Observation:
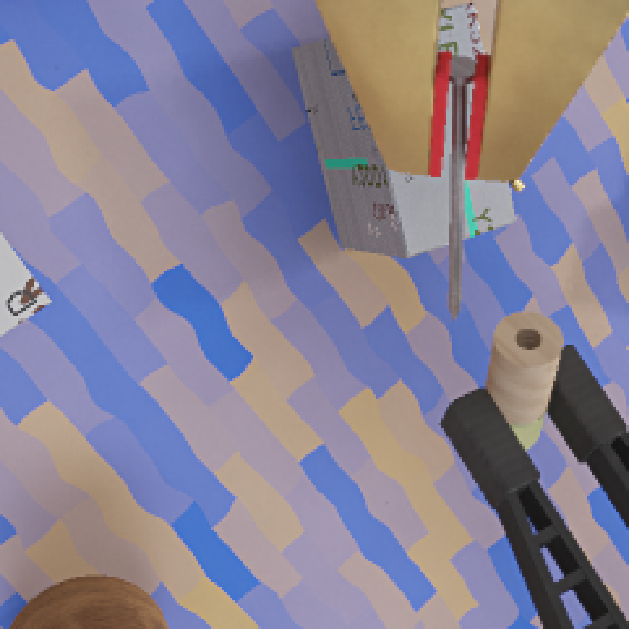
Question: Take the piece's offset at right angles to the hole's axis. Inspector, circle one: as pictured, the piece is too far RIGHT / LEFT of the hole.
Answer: Left
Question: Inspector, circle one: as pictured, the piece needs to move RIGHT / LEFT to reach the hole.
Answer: Right
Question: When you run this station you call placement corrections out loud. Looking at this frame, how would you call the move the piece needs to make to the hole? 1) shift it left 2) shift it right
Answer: 2
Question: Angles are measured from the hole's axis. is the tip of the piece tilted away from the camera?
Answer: no
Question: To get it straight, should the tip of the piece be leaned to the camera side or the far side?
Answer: Lean it 5° to the far side.
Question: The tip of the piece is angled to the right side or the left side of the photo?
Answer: It is angled to the right side.
